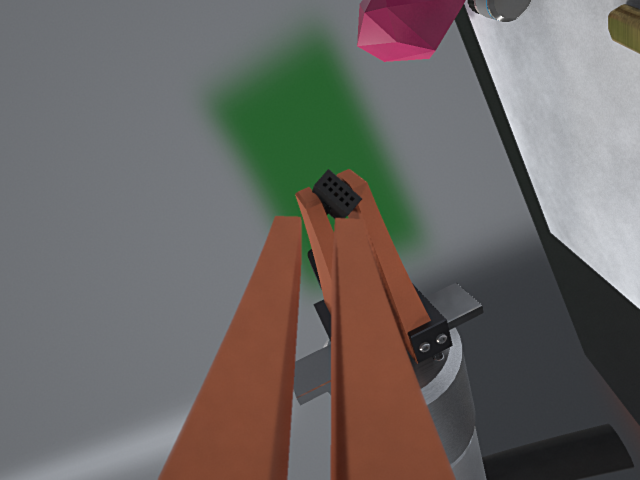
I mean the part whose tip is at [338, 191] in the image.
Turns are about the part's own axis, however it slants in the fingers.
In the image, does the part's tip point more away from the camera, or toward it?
toward
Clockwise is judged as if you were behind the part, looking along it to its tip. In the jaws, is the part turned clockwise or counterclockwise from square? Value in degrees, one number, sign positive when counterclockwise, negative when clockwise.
-24
